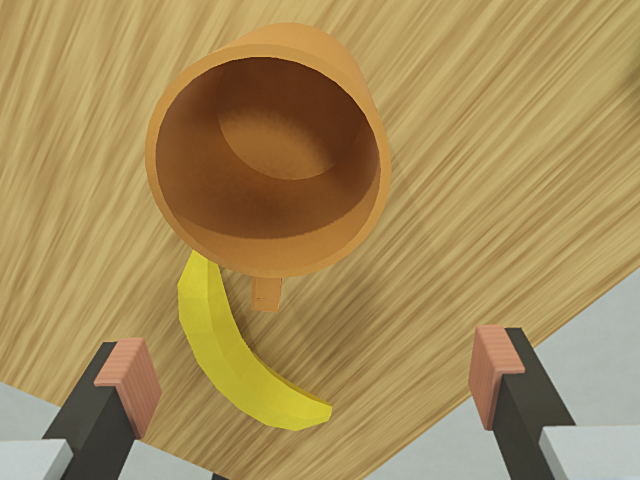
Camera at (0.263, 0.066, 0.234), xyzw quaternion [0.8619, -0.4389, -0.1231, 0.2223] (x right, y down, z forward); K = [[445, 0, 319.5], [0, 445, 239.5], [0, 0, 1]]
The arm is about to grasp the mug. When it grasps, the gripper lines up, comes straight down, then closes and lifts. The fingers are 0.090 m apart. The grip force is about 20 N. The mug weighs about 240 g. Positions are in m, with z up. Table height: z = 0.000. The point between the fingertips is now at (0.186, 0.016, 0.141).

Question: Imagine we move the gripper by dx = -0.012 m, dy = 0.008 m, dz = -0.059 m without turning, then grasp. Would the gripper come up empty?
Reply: Yes.

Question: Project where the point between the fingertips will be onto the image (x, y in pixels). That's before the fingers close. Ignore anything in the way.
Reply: (282, 263)

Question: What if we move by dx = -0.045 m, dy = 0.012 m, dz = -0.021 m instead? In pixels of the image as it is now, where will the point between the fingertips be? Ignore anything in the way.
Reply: (213, 378)

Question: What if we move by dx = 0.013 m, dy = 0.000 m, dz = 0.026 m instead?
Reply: (338, 413)
